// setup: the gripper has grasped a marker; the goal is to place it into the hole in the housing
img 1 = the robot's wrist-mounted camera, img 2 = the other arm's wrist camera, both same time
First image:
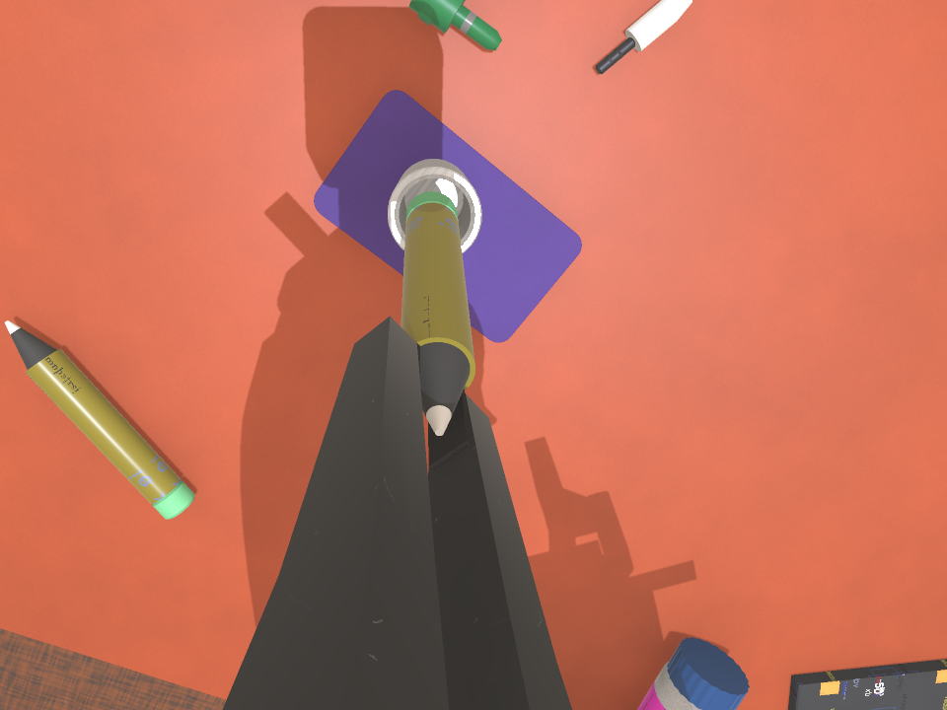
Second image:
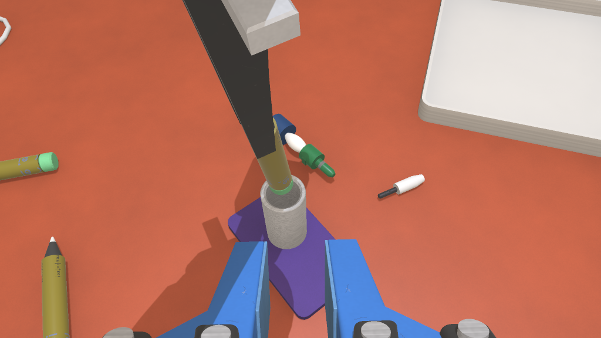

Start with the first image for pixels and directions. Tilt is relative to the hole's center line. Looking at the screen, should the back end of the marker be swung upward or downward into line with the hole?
upward
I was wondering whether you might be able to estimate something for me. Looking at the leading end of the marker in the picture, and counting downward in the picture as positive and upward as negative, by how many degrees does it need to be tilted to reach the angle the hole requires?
+15°
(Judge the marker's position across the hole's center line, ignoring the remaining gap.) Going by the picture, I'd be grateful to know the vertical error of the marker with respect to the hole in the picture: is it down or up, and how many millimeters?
Up, 1 mm
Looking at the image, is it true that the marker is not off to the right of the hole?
Yes
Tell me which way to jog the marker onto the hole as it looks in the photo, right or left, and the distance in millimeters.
Right, 1 millimeter
